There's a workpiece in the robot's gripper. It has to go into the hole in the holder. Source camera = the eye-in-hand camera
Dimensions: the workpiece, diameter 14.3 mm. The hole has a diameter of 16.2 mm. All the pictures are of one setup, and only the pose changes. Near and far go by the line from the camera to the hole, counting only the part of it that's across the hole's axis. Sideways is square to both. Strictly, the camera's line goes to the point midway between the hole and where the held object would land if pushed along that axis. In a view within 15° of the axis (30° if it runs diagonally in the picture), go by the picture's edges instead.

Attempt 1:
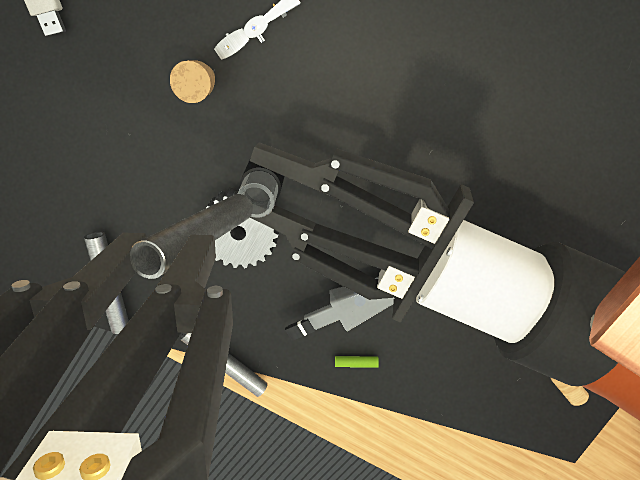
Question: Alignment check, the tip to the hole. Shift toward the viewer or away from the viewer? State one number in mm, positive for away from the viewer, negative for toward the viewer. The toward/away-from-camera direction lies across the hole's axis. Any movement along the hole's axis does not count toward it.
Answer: 0.6
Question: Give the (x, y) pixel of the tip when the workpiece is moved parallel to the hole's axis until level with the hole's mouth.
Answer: (244, 195)

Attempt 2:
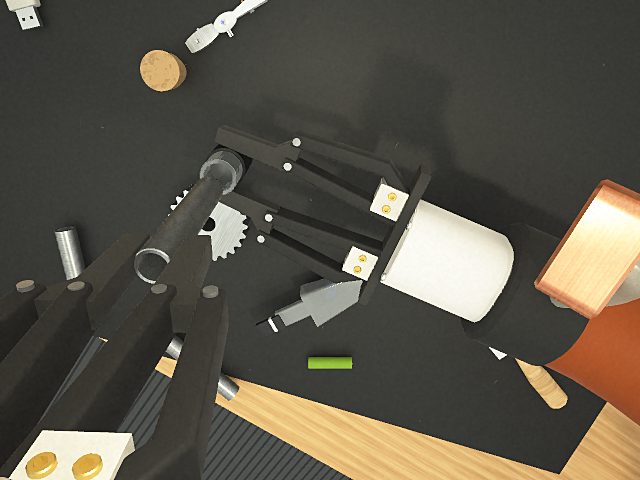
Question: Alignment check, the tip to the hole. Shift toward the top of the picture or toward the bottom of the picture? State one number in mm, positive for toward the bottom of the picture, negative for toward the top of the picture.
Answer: 0.0
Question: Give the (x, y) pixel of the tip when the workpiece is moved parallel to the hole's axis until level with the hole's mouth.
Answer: (218, 177)

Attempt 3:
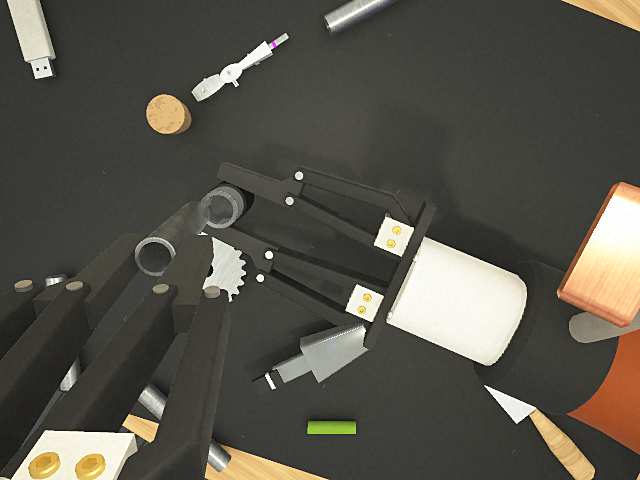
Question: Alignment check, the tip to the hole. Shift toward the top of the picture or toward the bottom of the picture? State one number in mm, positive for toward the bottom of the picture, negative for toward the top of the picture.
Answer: -0.4
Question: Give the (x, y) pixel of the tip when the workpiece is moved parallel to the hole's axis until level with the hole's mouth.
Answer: (201, 210)

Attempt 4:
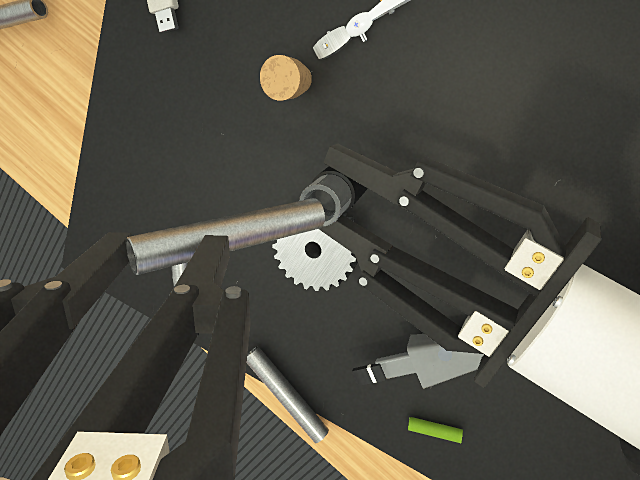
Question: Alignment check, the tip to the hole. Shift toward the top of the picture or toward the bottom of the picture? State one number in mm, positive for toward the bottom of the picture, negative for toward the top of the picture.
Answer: -1.9
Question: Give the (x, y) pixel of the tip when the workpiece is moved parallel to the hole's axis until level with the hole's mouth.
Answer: (319, 209)
